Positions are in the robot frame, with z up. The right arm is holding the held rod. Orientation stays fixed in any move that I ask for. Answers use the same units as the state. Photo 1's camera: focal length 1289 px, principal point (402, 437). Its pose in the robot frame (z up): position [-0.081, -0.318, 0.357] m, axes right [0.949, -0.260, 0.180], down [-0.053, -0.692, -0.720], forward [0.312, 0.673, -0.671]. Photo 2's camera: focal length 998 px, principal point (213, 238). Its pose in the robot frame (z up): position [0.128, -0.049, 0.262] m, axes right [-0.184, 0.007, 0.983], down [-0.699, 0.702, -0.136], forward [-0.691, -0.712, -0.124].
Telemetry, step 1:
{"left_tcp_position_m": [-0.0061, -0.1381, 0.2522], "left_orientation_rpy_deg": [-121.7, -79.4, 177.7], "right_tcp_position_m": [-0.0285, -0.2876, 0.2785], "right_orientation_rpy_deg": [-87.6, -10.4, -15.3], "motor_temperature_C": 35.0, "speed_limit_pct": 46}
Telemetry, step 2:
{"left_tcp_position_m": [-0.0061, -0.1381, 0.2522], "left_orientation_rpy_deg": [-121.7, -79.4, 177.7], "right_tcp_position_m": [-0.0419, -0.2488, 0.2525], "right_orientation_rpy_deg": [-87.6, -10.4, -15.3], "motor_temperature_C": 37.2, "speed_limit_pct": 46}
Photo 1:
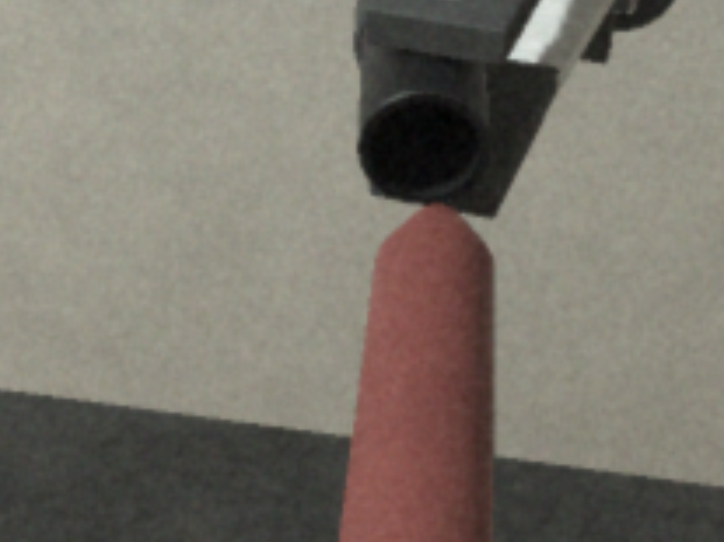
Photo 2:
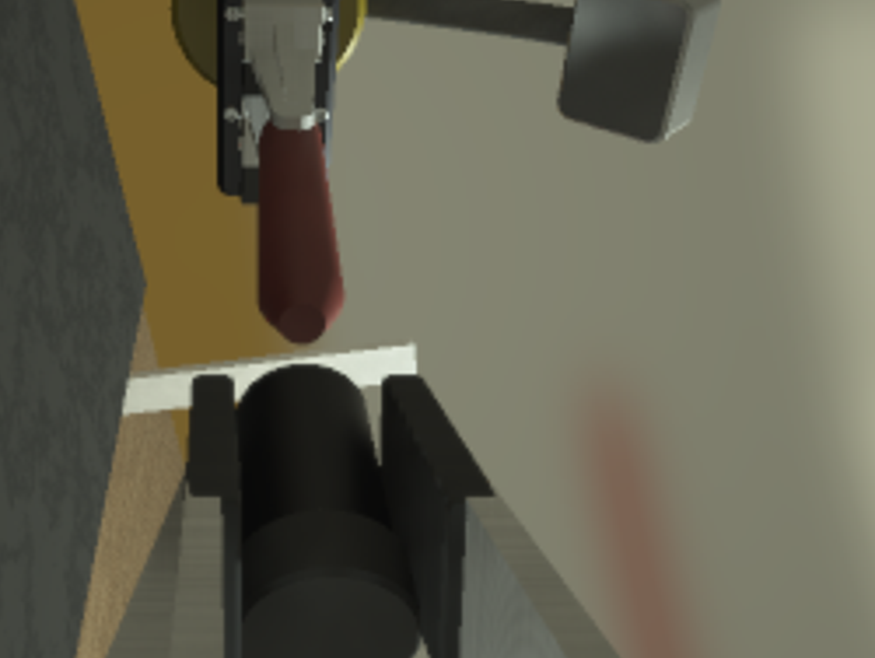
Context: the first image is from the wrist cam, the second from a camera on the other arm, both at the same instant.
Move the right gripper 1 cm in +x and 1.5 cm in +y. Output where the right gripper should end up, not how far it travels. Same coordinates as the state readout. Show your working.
Now at [-0.0419, -0.2488, 0.2525]
Move by [0.0100, 0.0150, 0.0000]
x: -0.0419 + 0.0100 = -0.0319
y: -0.2488 + 0.0150 = -0.2338
z: 0.2525 + 0.0000 = 0.2525
=> [-0.0319, -0.2338, 0.2525]
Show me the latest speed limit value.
46%
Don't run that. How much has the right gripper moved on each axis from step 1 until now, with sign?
[-0.0134, 0.0388, -0.0260]
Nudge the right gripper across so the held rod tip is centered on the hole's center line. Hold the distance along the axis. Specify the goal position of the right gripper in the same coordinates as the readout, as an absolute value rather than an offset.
[-0.0430, -0.2484, 0.2503]
